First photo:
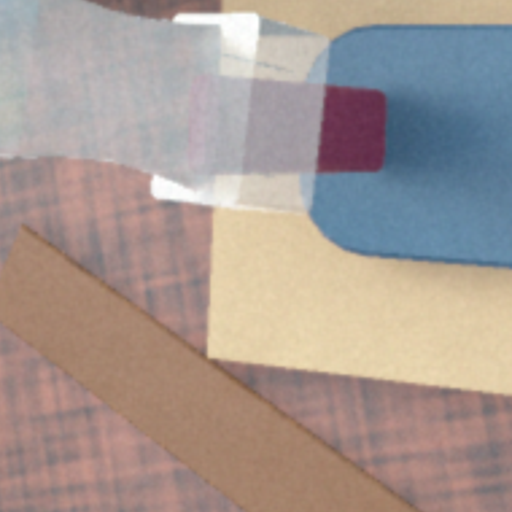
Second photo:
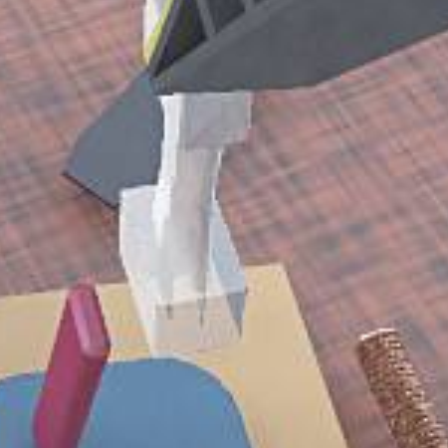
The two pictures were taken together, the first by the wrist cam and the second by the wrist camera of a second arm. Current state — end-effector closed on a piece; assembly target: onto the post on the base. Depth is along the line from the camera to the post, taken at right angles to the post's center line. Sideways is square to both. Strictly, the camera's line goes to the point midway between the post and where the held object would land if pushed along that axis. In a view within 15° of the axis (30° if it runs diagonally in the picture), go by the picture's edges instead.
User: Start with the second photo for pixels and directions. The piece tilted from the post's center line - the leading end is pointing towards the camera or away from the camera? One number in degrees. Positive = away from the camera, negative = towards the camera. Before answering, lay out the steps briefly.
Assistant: If it were straight, the piece would be seen about 34° from end-on
It's seen about 36° from end-on
Its tail end leans 36 - 34 = 2° away from the camera, so its leading end points towards the camera
=> -2

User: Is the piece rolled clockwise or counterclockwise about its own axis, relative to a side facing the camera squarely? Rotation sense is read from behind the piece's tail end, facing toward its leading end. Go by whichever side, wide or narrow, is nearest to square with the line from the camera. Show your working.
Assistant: Across its leading end, its midline runs from [135, 303] to [221, 287]
Square to the camera, that would run from [134, 291] to [223, 298]
So it's rolled about 19° counterclockwise
=> counterclockwise

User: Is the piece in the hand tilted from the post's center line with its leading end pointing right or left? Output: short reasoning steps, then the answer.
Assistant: Leading end at [178, 295]
30 mm back along its center line: [189, 150]
If it were straight, that would be at [228, 167]
The difference has a component of 41.9 px left
At about 8.37 px/mm, that's 41.9 / 8.37 = 5.0 mm
Its tail end leans asin(5.0 / 30) = 10° that way, so its leading end points right
=> right

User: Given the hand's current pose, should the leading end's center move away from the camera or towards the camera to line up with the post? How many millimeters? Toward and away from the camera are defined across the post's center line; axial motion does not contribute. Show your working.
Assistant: The second photo: leading end at [178, 295], post at [90, 316]
The first photo: leading end at [279, 123], post at [198, 124]
Let g be the gap along the axis, d the offset away from the second photo's camera, and s the offset to the right in the second photo
s ≈ 10.2 mm
In the second photo it looks 6.2 mm out along the axis: 0.53 g + 0.85 d - 0.04 s = 6.2
In the first photo it looks -8.9 mm out along the axis: 0.57 g - 0.42 d - 0.71 s = -8.9
Solving: g = 1.9 mm, d = 6.6 mm
=> towards, 6.6 mm

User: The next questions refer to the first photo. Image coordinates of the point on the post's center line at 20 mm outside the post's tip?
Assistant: [87, 120]

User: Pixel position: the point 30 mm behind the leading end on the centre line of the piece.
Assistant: [82, 79]

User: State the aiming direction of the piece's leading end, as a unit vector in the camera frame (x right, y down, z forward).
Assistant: [0.56, 0.16, 0.82]

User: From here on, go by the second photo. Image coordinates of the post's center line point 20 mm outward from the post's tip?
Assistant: [115, 236]

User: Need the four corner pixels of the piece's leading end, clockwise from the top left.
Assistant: [117, 248], [201, 232], [242, 345], [153, 361]

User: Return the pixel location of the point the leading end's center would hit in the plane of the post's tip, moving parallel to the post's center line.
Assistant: [175, 302]

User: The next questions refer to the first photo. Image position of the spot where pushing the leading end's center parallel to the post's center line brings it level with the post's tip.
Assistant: [288, 123]
